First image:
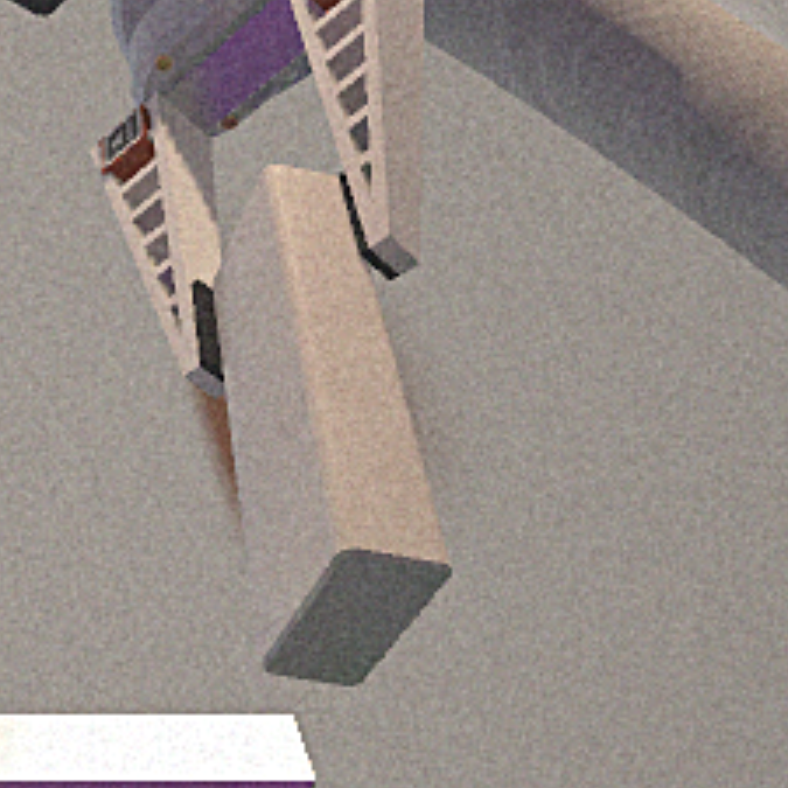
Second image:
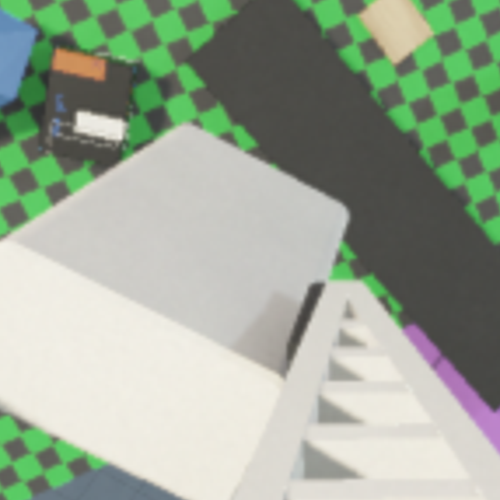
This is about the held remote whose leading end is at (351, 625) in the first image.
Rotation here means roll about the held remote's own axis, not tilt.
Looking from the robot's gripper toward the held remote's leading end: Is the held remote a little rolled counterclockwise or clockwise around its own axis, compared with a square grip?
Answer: Clockwise
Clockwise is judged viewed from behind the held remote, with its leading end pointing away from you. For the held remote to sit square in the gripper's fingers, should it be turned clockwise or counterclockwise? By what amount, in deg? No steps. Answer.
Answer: 29° counterclockwise
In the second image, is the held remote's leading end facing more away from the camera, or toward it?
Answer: Away
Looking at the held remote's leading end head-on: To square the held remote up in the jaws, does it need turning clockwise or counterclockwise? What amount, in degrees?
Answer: 29° clockwise
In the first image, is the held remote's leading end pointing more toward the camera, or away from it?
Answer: Toward
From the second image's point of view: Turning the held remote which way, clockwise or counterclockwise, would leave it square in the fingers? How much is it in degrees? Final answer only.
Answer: 29° counterclockwise
